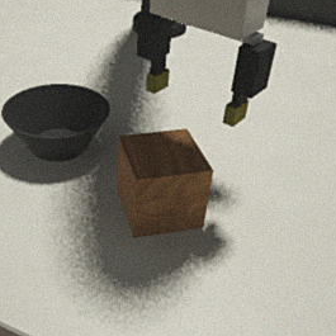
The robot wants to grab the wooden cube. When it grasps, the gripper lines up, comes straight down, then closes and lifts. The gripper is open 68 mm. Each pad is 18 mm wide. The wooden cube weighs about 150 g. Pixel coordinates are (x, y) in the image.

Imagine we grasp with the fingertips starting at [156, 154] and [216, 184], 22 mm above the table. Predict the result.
It slips out as the fingers close.
